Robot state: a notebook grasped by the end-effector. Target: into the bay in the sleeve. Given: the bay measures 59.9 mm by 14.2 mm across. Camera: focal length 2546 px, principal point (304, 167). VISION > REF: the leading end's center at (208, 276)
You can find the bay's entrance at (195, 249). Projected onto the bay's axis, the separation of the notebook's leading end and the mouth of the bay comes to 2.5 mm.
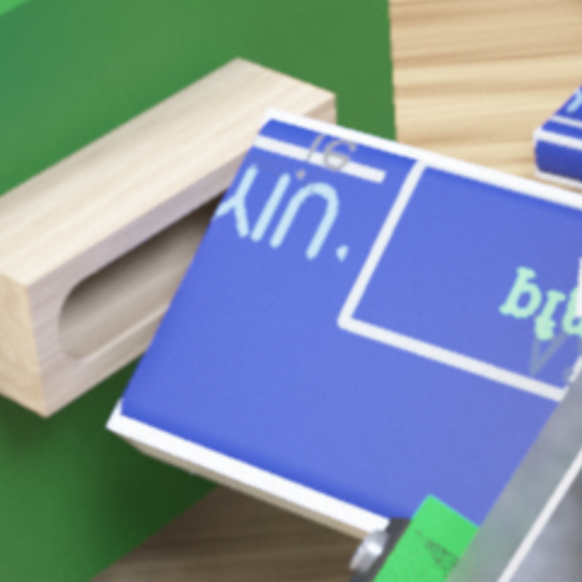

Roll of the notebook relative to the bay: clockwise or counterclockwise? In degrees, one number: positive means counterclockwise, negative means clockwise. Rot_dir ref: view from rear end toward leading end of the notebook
36
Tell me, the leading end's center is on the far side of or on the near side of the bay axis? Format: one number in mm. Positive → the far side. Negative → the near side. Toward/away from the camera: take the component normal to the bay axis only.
2.9
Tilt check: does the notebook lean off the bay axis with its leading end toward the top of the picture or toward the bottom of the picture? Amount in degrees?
5° down
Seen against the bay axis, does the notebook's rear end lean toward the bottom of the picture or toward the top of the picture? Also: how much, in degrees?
5° up
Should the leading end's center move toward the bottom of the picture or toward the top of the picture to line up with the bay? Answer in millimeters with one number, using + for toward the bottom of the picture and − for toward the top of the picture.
-3.1
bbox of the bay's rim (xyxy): [60, 148, 318, 356]
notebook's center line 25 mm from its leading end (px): (329, 317)
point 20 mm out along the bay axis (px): (287, 290)
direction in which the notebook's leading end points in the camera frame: [-0.77, -0.23, 0.59]
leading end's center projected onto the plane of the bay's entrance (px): (197, 271)
